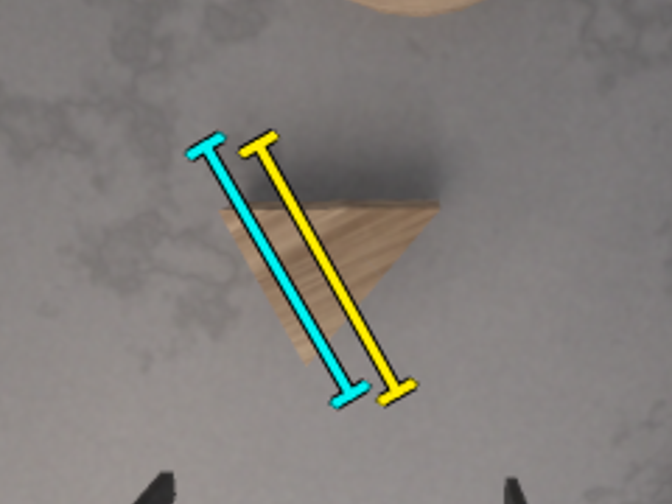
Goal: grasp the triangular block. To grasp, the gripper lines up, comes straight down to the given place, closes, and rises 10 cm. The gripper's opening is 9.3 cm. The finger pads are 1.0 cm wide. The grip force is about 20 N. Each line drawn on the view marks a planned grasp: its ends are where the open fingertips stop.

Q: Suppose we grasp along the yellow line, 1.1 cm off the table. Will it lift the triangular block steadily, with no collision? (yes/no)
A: yes
